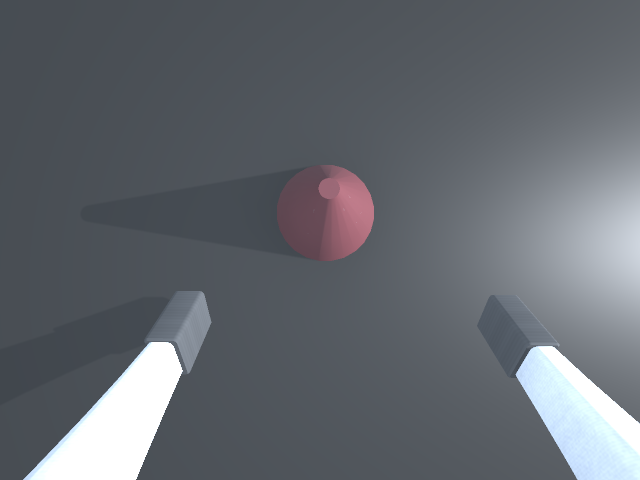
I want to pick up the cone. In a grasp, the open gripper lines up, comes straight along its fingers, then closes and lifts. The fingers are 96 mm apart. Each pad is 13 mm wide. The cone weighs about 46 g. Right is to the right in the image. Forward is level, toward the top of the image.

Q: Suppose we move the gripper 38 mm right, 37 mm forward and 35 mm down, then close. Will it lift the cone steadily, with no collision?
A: No.

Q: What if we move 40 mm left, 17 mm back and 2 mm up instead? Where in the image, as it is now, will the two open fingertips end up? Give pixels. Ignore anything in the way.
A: (85, 359) and (369, 362)

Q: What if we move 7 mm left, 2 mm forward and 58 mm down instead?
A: (235, 287) and (408, 289)

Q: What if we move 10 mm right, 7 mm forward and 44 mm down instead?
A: (261, 280) and (450, 282)

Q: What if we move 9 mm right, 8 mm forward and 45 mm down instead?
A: (260, 277) and (448, 280)

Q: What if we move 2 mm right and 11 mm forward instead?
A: (215, 276) and (487, 280)

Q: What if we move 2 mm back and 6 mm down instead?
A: (214, 309) and (473, 313)

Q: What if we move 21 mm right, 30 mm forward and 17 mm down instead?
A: (276, 227) and (506, 230)

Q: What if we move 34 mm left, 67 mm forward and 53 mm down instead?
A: (186, 168) and (360, 171)
